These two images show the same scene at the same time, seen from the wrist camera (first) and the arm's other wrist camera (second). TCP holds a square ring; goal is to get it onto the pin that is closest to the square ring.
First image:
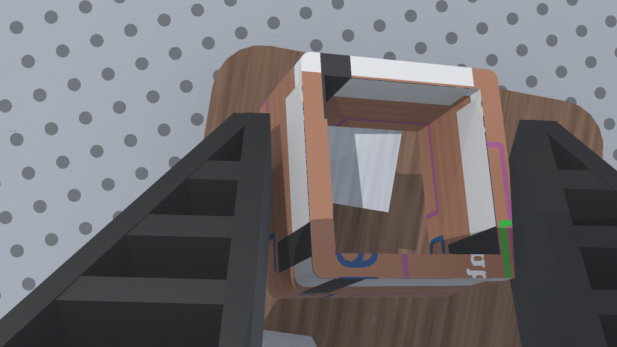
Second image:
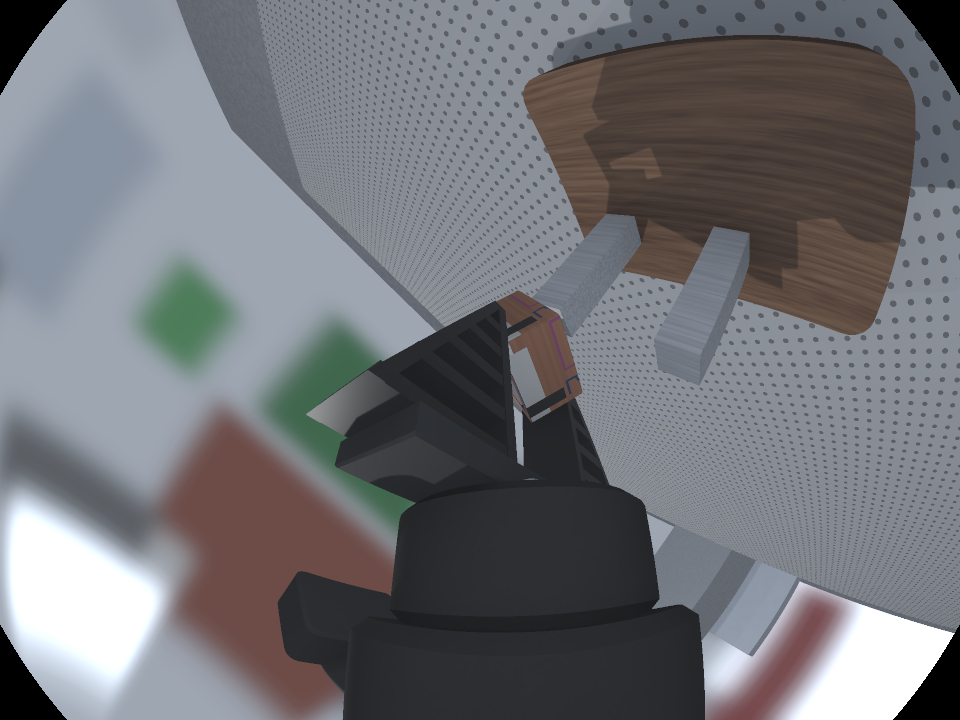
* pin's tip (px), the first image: [354, 163]
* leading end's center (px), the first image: [356, 200]
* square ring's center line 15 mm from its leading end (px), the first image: [399, 173]
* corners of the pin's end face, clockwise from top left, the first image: [320, 114], [402, 129], [388, 212], [306, 198]
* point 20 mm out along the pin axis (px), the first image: [380, 165]
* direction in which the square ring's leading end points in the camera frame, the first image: [-0.34, 0.27, 0.90]
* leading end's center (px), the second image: [550, 339]
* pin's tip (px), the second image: [550, 319]
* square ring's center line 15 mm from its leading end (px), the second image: [510, 360]
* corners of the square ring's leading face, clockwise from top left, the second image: [517, 289], [560, 314], [583, 394], [542, 357]
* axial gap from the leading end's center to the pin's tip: 7.6 mm
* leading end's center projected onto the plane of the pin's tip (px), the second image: [562, 323]
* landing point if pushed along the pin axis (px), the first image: [348, 197]

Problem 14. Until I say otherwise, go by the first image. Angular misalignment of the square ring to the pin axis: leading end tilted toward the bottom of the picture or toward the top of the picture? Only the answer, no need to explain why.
down

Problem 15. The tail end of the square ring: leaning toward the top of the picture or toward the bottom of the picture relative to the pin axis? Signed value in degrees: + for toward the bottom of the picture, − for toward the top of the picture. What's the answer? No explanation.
-17

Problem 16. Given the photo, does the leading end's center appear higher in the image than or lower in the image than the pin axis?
lower

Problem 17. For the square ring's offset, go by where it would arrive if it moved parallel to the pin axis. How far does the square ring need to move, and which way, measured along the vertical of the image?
5.5 mm toward the top

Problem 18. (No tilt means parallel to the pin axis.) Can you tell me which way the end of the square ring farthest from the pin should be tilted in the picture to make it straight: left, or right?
Left

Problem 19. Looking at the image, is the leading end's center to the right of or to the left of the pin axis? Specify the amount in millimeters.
left, 1.1 mm

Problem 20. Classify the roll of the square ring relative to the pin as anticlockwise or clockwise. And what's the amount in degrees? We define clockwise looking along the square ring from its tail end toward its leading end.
anticlockwise, 9°

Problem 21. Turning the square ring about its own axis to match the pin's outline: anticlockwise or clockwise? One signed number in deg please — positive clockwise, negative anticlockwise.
9

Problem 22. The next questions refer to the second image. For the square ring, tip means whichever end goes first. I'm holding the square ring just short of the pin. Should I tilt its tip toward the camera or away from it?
Away from the camera.

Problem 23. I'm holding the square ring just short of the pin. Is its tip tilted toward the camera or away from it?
Toward the camera.

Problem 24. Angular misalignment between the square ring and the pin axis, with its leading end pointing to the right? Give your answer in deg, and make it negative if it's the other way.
21

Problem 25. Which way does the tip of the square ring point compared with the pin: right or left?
Right
